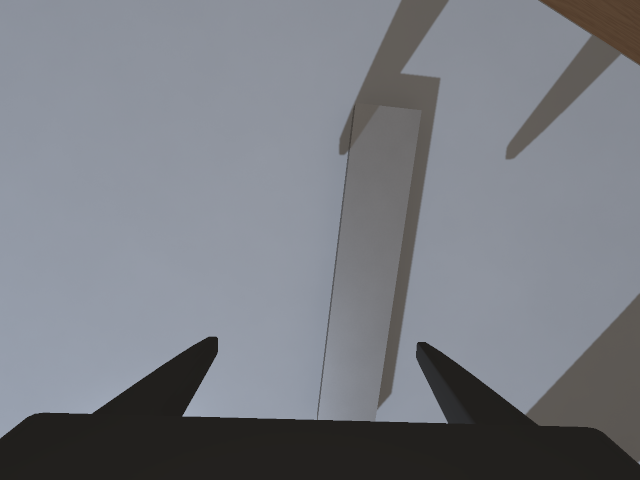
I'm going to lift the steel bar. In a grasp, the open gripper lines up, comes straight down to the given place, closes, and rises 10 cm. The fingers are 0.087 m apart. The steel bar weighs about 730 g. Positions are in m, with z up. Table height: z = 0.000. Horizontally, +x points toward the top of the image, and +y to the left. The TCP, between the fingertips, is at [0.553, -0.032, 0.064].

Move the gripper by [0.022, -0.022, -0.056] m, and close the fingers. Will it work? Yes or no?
Yes

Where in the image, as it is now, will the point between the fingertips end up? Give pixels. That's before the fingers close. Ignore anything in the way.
[355, 267]

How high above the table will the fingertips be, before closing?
0.008 m
